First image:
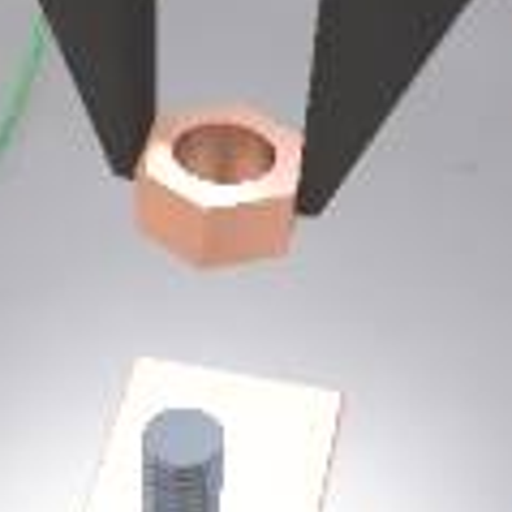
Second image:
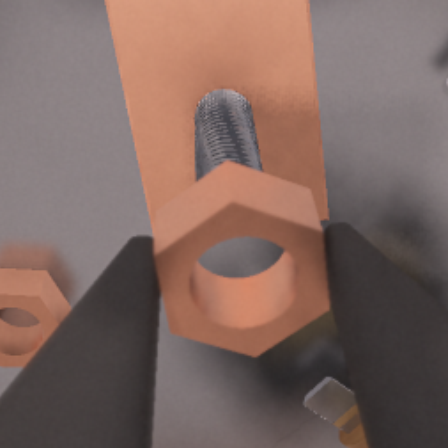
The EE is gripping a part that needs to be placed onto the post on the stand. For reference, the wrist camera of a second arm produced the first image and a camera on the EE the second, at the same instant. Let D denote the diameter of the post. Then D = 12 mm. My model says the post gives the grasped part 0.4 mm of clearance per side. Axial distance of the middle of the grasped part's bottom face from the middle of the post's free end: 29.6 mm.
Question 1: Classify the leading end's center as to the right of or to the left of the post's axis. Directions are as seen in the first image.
right
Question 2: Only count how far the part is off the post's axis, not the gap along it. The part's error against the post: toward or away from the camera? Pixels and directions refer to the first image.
Away
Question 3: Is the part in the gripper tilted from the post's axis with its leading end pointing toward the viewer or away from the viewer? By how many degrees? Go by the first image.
away, 2°
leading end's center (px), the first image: (219, 216)
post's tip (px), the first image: (184, 434)
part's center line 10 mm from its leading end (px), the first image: (224, 154)
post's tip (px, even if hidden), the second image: (231, 203)
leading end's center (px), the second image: (238, 236)
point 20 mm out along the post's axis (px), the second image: (237, 270)
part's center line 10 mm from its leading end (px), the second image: (244, 282)
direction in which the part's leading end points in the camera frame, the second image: [-0.10, -0.48, 0.87]
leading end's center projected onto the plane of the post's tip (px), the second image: (229, 140)
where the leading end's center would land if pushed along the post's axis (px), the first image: (208, 379)
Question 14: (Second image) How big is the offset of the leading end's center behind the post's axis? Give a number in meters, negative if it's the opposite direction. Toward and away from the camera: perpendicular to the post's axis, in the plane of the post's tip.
-0.0113
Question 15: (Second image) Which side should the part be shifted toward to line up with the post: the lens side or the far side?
the far side
